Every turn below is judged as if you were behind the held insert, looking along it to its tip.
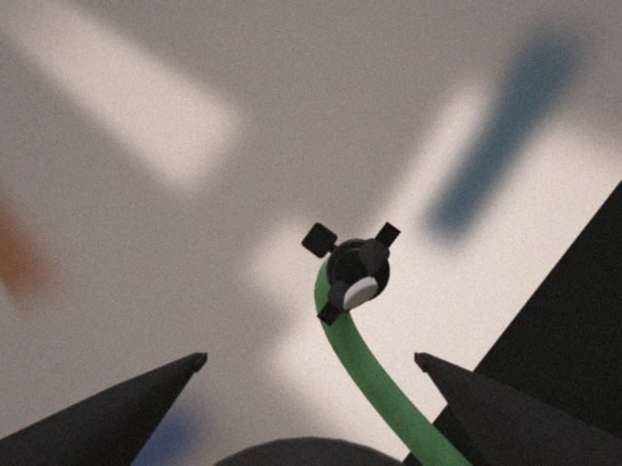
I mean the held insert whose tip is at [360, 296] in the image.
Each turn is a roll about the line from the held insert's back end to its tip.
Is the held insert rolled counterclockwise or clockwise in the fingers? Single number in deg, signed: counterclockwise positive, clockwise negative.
18
